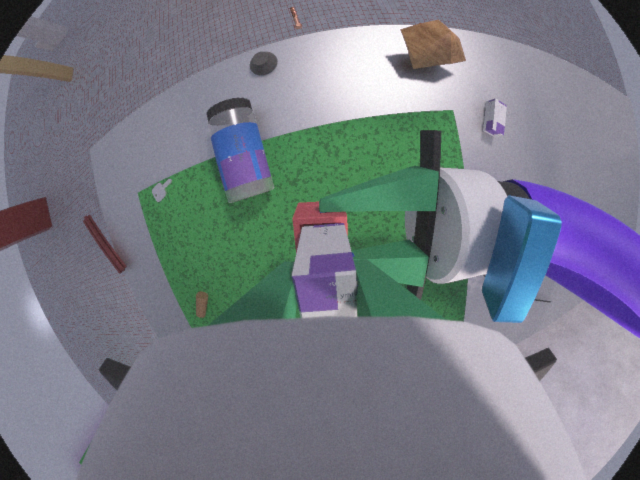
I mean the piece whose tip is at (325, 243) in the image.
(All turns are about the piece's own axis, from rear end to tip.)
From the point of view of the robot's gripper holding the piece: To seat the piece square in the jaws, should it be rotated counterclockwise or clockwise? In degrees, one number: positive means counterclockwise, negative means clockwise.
-4

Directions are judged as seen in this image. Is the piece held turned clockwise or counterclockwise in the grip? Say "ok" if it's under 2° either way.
Counterclockwise
